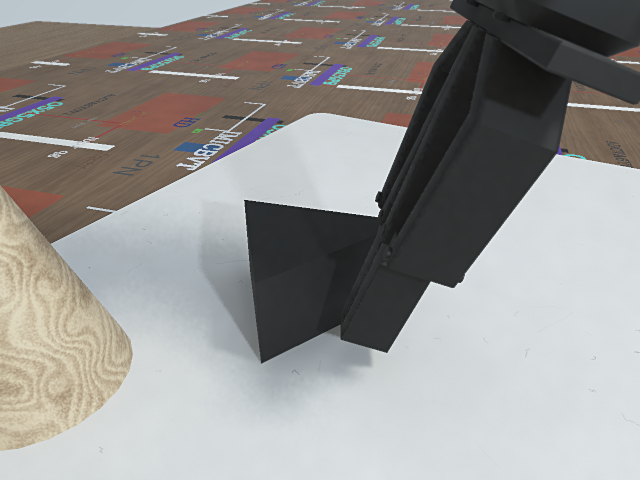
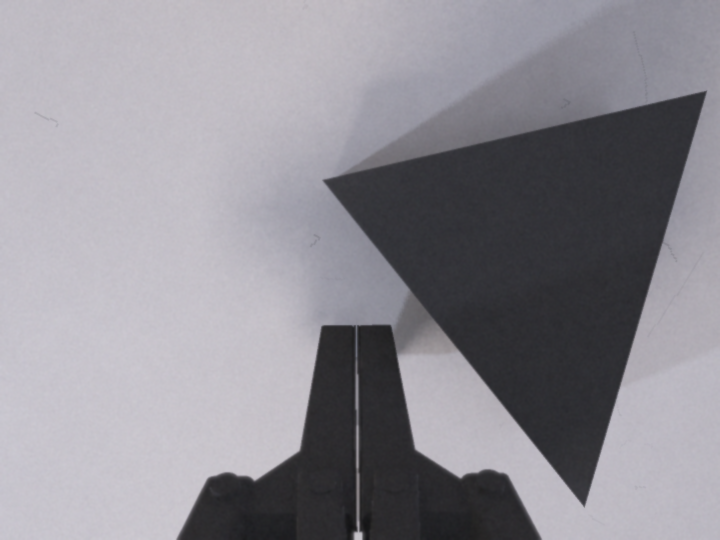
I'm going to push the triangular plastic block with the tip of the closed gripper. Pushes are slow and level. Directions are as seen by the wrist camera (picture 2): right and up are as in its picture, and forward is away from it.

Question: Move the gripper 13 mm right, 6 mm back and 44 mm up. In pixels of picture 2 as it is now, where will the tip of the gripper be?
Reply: (415, 175)

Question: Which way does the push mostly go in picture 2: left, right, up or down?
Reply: up

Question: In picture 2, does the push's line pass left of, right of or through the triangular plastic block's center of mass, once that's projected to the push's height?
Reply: Left of it

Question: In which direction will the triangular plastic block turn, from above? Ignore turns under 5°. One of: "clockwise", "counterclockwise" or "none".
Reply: clockwise

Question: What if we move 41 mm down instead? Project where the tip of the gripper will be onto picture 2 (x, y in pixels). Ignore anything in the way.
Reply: (356, 534)
